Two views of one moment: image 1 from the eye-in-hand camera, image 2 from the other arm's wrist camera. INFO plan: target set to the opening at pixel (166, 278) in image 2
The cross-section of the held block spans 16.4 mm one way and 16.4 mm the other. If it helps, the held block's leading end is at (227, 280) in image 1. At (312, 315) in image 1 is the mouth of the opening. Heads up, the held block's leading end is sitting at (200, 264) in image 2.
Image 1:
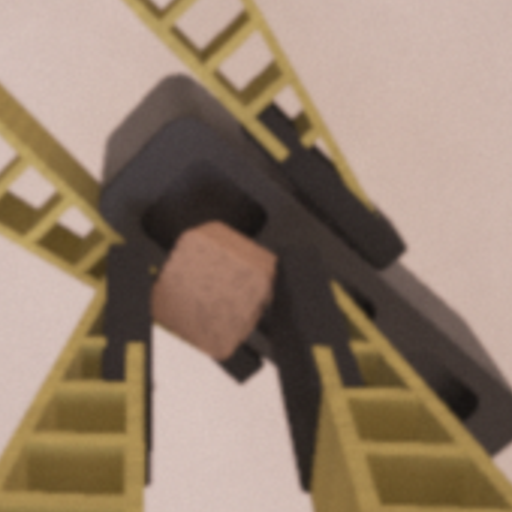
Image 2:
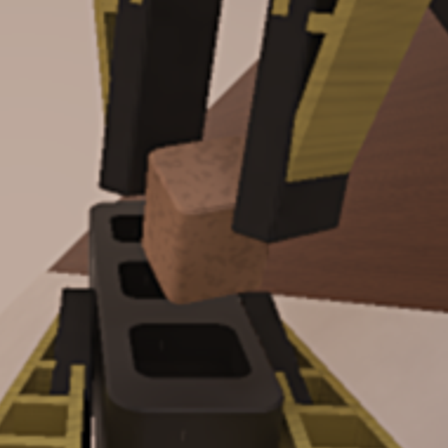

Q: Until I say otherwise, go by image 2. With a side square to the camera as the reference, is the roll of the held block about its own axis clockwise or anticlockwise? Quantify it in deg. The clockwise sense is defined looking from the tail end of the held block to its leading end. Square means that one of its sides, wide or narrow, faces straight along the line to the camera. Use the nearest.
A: Anticlockwise, 27°
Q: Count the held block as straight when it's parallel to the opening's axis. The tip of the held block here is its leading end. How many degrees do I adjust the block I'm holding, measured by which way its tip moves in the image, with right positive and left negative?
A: 3°
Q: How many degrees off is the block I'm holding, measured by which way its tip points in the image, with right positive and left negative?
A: -3°
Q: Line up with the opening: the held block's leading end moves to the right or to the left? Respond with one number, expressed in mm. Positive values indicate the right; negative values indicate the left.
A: -6.0
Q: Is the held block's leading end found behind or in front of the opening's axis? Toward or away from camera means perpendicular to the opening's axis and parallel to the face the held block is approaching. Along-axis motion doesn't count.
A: In front
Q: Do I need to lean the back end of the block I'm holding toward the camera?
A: No.
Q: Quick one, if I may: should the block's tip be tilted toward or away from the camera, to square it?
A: Toward
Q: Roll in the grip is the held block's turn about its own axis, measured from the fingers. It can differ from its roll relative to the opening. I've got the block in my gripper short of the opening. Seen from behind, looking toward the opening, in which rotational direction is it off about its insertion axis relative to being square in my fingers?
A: Clockwise
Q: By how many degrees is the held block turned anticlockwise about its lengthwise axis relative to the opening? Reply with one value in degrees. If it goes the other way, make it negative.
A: 14
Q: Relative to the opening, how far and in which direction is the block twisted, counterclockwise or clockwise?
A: It's twisted 14° counterclockwise.
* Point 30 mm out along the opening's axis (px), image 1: (341, 391)
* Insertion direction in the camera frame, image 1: [0.10, -0.35, 0.93]
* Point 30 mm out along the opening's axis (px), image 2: (173, 132)
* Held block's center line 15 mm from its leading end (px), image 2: (210, 197)
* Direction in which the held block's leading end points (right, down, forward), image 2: [0.05, 0.71, 0.70]
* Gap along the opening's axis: 12.3 mm
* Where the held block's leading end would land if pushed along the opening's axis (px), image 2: (195, 328)
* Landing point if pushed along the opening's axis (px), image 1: (222, 255)
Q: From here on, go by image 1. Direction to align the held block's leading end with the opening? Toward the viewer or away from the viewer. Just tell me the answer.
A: Away
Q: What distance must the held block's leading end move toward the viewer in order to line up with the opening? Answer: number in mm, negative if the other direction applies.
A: -17.1
